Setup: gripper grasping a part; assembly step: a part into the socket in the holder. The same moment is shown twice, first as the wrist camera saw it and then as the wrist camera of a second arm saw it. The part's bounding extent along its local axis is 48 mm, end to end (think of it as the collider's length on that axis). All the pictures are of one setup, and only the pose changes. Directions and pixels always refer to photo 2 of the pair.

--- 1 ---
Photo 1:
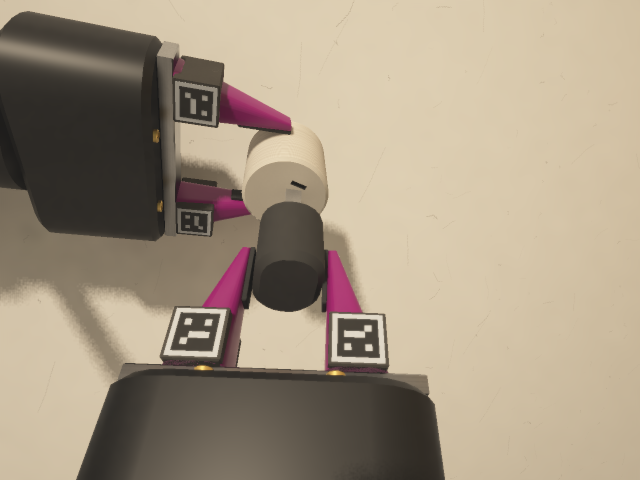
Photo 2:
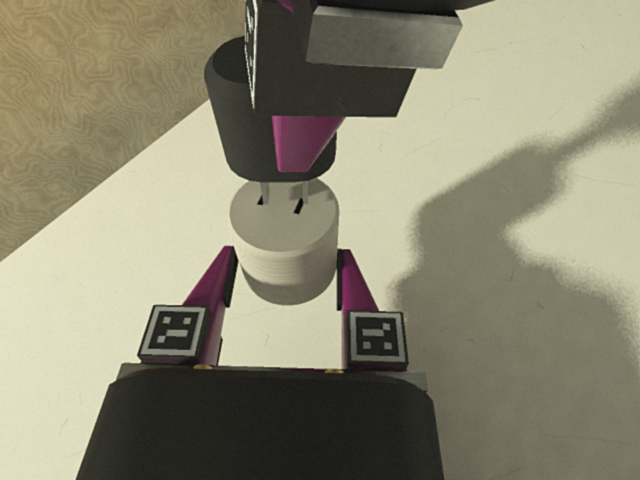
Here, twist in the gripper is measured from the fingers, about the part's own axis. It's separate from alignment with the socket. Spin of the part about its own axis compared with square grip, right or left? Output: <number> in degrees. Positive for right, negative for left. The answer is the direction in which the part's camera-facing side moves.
-10
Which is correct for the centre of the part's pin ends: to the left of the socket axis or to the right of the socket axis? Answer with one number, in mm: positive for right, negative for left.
1.8
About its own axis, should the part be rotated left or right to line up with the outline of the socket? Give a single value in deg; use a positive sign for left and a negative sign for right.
18
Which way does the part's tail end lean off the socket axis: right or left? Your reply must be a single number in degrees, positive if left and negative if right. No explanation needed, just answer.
0
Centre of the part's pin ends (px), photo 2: (286, 197)
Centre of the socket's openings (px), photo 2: (281, 201)

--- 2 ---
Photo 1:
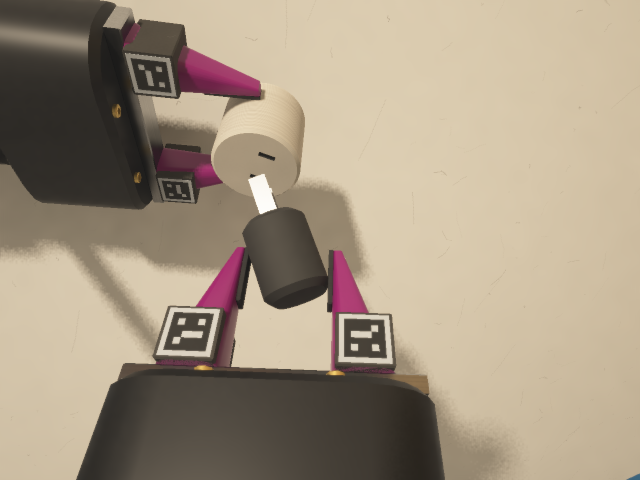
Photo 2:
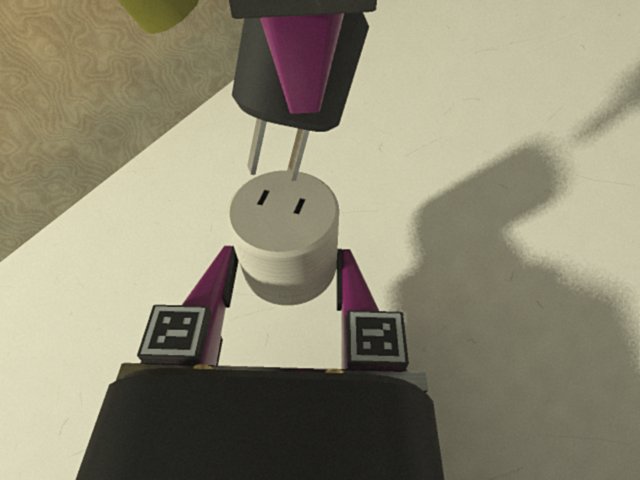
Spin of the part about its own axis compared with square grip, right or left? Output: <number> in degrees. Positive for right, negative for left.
5
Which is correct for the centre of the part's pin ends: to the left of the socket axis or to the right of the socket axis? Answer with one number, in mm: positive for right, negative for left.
-1.9
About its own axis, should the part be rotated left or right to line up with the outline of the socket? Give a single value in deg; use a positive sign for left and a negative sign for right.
32
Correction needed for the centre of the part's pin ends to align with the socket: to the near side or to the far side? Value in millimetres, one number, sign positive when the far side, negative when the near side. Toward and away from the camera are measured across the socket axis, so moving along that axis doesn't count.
-1.1
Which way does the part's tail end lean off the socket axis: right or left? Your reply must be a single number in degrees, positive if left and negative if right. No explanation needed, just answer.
-20
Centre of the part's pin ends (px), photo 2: (271, 174)
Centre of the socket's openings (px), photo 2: (281, 201)
